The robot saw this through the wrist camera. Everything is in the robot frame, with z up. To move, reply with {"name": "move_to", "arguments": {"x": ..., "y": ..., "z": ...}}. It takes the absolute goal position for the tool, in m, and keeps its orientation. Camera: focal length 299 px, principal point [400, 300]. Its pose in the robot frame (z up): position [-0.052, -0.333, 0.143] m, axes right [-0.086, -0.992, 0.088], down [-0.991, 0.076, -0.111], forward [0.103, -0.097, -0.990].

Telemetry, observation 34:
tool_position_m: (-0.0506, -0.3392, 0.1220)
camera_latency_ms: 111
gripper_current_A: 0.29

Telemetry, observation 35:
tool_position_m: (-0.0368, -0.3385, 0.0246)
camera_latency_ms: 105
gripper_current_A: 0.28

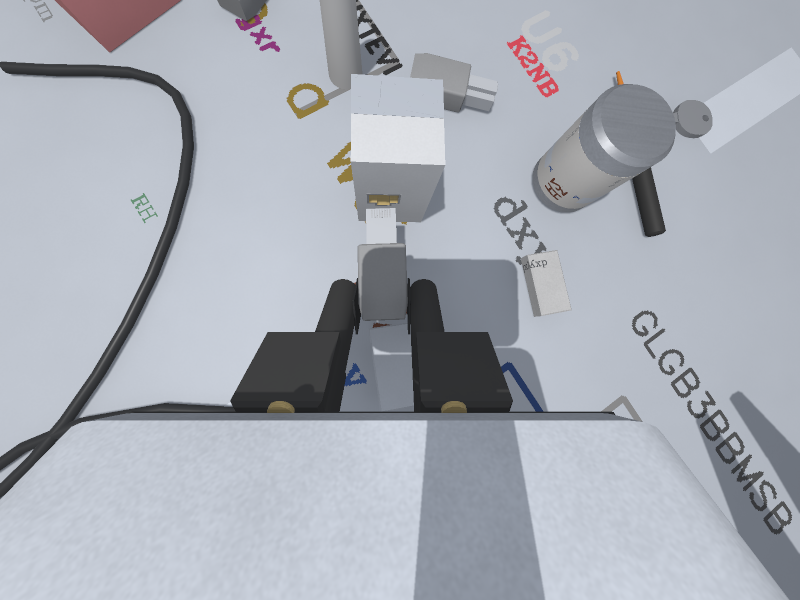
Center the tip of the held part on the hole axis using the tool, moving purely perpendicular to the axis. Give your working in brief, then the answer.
Now at (-0.0368, -0.3385, 0.0246)
Move by (-0.0001, -0.0011, -0.0020)
x: -0.0368 - 0.0001 = -0.0369
y: -0.3385 - 0.0011 = -0.3396
z: 0.0246 - 0.0020 = 0.0226
Answer: {"name": "move_to", "arguments": {"x": -0.0369, "y": -0.3396, "z": 0.0226}}
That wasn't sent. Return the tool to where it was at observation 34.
{"name": "move_to", "arguments": {"x": -0.0506, "y": -0.3392, "z": 0.1220}}
